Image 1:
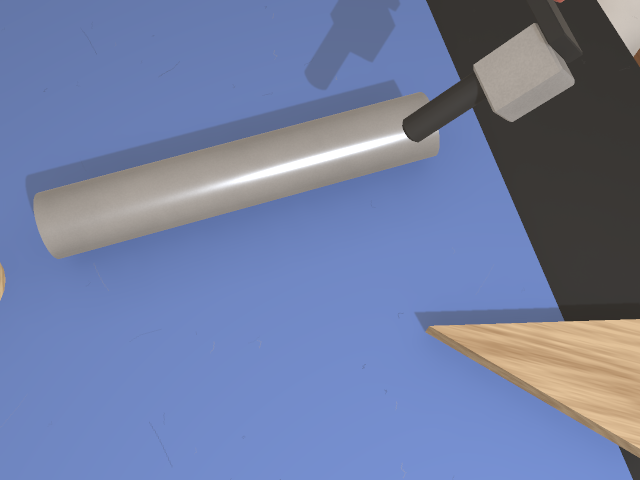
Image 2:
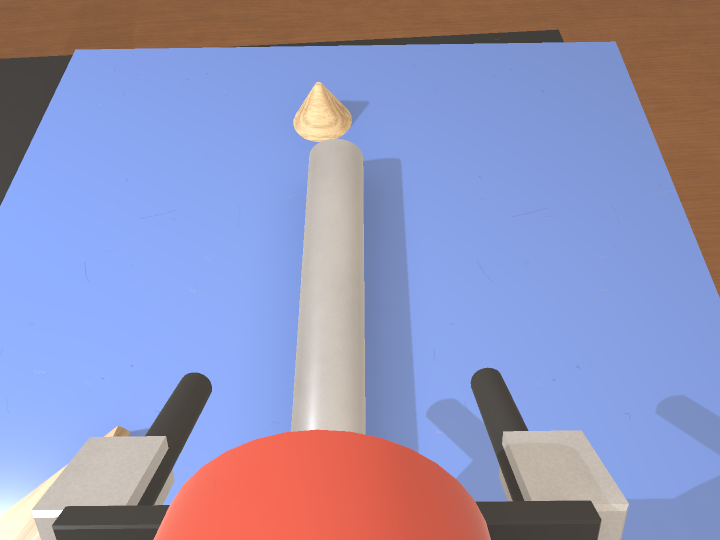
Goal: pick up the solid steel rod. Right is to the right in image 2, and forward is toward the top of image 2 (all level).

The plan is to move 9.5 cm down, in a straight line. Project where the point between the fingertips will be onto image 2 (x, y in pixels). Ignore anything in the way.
(351, 436)

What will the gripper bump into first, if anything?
The table
